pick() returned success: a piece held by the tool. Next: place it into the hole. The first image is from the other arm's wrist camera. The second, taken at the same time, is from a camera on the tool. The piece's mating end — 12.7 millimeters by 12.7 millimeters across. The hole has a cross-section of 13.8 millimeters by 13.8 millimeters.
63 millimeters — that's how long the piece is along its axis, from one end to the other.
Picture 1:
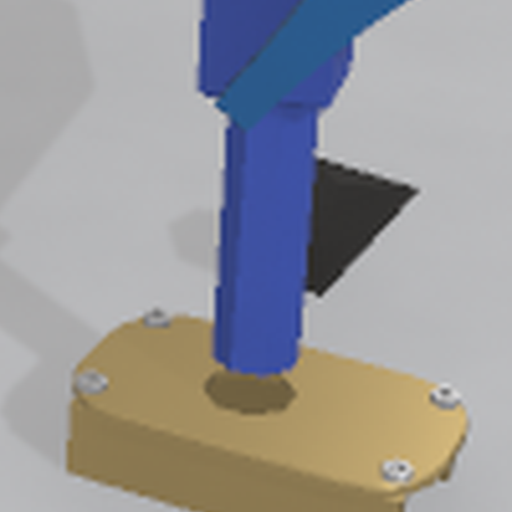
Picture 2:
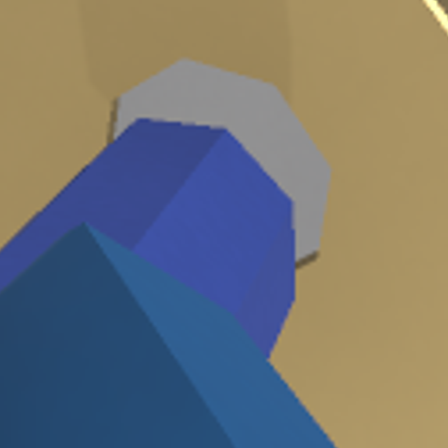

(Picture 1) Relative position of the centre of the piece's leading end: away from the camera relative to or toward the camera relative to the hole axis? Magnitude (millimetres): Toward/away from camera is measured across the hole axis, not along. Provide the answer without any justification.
0.9 mm toward
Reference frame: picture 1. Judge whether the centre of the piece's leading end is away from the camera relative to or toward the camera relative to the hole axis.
Toward
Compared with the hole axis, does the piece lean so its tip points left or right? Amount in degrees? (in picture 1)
1° right
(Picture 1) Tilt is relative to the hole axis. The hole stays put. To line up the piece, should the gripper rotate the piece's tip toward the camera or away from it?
Rotate the tip 4° away from the camera.
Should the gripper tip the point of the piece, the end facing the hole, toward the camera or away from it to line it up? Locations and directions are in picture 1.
Away from it
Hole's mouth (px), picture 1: [249, 390]
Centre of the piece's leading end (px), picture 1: [255, 356]
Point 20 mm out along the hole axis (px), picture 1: [260, 276]
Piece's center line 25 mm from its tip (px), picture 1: [266, 204]
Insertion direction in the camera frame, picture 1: [-0.06, 0.91, 0.41]
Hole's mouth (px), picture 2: [211, 177]
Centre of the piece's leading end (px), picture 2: [183, 233]
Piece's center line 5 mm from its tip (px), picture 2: [164, 260]
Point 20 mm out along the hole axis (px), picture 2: [121, 312]
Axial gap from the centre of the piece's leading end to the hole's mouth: 6.7 mm
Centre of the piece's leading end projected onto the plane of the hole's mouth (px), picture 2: [209, 193]
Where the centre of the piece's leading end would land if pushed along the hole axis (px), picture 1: [252, 393]
